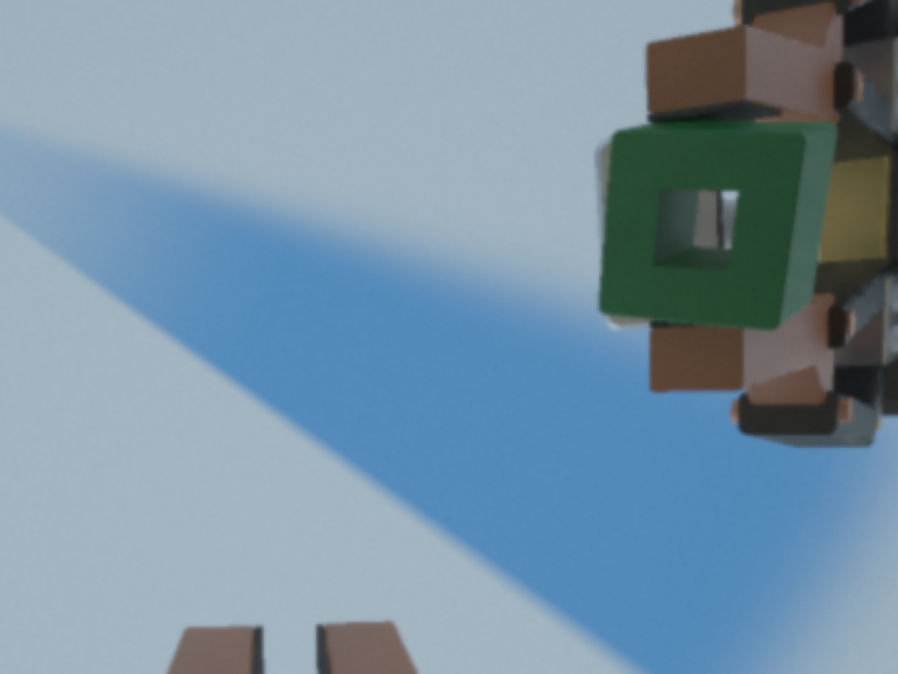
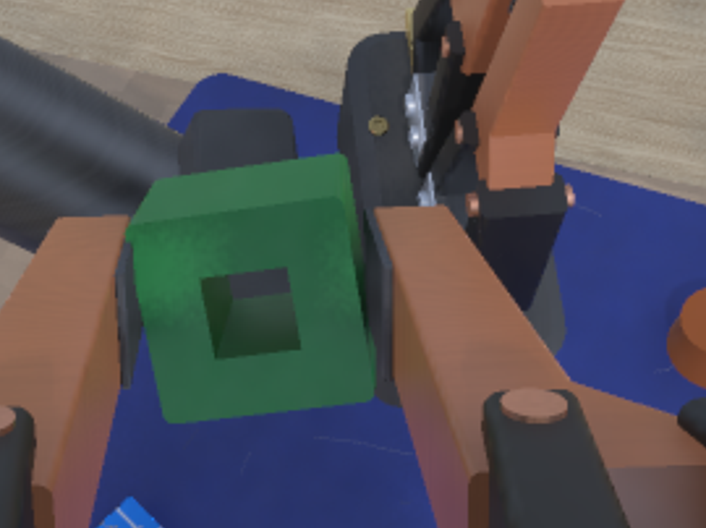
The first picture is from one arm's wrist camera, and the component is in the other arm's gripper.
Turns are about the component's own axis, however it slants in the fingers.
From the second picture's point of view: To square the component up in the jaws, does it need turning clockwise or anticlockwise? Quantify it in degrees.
8° clockwise
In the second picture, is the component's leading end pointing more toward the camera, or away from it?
away
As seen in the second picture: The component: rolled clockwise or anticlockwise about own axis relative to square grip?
anticlockwise
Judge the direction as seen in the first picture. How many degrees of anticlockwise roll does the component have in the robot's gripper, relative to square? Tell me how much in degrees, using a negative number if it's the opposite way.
-8
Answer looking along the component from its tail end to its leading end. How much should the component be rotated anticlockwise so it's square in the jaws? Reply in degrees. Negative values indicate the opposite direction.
-8
